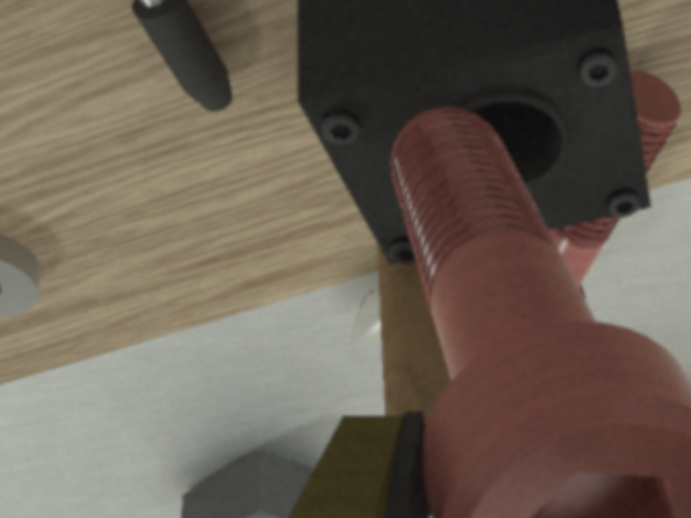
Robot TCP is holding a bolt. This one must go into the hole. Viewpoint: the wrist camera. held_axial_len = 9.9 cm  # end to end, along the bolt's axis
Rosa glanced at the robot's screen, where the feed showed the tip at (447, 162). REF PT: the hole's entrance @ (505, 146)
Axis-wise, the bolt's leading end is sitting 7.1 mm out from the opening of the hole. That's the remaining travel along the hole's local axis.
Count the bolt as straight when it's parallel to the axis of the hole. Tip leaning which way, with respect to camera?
Away from the camera.

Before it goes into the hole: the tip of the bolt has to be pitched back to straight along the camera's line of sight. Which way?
Toward the lens

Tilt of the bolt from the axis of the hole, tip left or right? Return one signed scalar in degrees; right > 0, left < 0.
-8

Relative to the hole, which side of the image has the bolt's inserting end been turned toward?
Left

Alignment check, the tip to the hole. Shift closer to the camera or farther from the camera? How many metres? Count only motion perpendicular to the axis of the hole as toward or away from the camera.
0.0047 m farther
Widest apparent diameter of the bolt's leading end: 104 px
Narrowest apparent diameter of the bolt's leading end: 102 px
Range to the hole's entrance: 18.7 cm
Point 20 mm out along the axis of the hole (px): (517, 232)
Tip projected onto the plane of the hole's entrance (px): (444, 131)
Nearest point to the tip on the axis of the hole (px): (509, 176)
